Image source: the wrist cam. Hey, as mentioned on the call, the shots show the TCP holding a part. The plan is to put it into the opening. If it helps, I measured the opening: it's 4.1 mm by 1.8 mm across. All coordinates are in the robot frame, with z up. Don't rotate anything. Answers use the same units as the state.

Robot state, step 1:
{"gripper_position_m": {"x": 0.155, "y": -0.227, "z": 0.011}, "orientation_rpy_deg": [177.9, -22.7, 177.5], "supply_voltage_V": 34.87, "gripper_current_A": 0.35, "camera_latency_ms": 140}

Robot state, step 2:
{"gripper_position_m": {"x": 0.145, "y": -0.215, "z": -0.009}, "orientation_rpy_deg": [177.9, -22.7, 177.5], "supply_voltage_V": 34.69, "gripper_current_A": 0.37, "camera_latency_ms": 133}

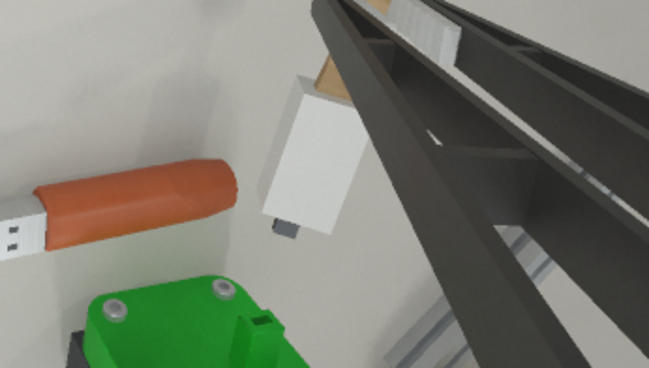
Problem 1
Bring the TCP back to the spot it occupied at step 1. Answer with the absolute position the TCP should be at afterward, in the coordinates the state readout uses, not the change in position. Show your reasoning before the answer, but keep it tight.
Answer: Now at {"x": 0.145, "y": -0.215, "z": -0.009}
Move by {"x": 0.010, "y": -0.012, "z": 0.020}
x: 0.145 + 0.010 = 0.155
y: -0.215 - 0.012 = -0.227
z: -0.009 + 0.020 = 0.011
Answer: {"x": 0.155, "y": -0.227, "z": 0.011}
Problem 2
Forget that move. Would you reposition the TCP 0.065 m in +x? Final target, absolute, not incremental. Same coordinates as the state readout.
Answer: {"x": 0.210, "y": -0.215, "z": -0.009}
